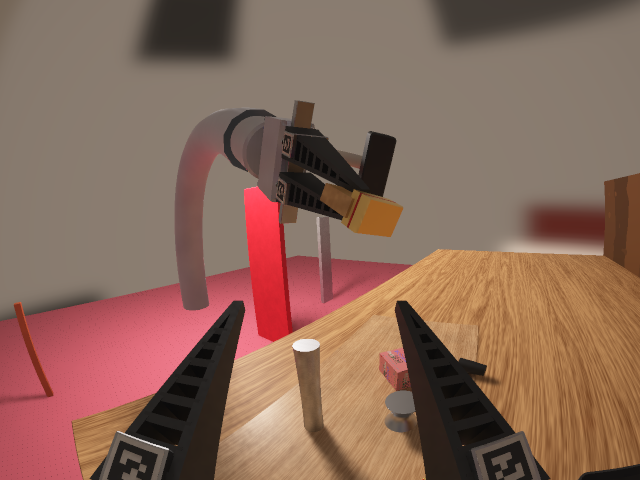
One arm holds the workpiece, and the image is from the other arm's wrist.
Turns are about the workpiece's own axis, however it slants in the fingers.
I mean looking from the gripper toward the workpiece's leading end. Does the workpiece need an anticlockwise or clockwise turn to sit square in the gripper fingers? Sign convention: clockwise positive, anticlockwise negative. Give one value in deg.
+11.3
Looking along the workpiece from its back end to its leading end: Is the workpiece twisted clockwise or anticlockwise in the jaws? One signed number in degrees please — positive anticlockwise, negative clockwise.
+11.3
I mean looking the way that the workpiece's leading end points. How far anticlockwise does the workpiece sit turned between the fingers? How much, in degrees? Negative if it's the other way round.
+11.3
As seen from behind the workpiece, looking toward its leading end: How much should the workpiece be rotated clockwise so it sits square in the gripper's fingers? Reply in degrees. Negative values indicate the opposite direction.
+11.3
